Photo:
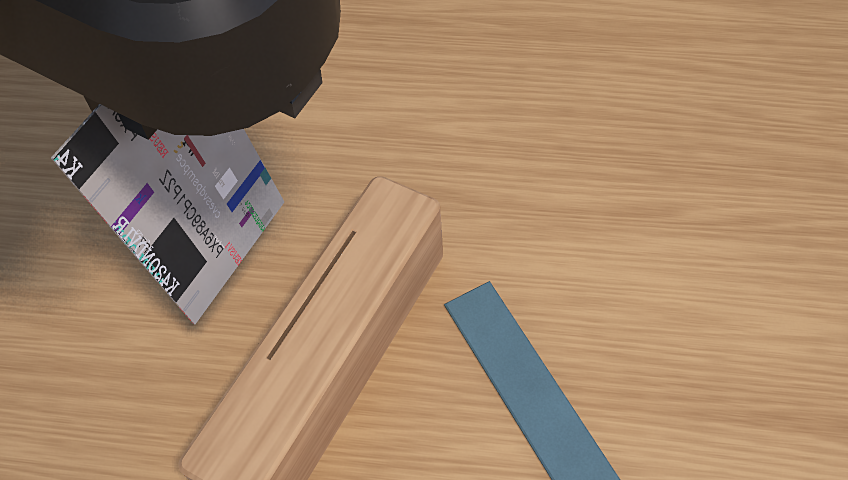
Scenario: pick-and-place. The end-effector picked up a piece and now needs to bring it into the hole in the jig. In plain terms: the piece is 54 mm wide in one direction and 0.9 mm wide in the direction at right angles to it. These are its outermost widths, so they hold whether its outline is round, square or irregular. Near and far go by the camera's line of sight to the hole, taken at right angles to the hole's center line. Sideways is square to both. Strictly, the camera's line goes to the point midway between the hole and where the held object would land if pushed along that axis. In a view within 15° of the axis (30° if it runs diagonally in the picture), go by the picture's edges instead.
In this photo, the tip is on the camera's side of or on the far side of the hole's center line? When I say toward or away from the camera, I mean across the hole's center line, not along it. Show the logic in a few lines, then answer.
Tip at (240, 260), hole at (312, 292)
Gap along the axis ≈ 3.5 mm
Pushed straight in, it lands at (243, 265)
Its miss has a component of 50.9 px away from the camera
Scale that way ≈ 2.51 px/mm
Offset = 50.9 / 2.51 = 20.3 mm
=> far side
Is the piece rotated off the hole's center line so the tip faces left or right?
right
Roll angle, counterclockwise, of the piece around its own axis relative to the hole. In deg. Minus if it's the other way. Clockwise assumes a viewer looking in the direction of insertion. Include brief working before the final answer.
Across its tip, its midline runs from (196, 321) to (281, 204)
Matched to the hole, that would run from (196, 321) to (281, 204)
So it's rolled about 0°
=> 0
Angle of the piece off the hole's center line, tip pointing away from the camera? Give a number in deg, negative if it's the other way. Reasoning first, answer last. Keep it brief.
Tip at (240, 260)
50 mm back along its center line: (177, 169)
If it were straight, that would be at (201, 178)
The difference has a component of 18.9 px away from the camera
At about 2.67 px/mm, that's 18.9 / 2.67 = 7.1 mm
Its back end leans asin(7.1 / 50) = 8° that way, so its tip points towards the camera
=> -8
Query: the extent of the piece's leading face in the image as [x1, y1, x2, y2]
[195, 204, 282, 321]
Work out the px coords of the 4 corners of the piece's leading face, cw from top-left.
(280, 204), (282, 205), (197, 321), (195, 320)
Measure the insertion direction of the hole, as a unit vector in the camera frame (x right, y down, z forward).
[0.05, 0.51, 0.86]
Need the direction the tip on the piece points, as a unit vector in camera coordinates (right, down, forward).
[0.21, 0.57, 0.80]
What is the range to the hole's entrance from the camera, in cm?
29.9 cm
